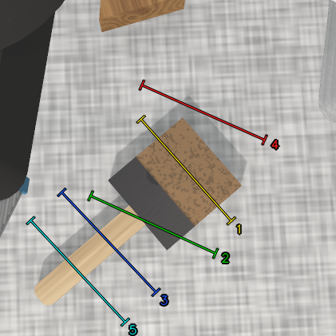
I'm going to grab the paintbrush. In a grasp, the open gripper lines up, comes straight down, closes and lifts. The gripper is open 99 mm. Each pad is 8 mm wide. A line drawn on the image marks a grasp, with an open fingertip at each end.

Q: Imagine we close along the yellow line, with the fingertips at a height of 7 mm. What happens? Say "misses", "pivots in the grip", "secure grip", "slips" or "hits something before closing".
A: secure grip
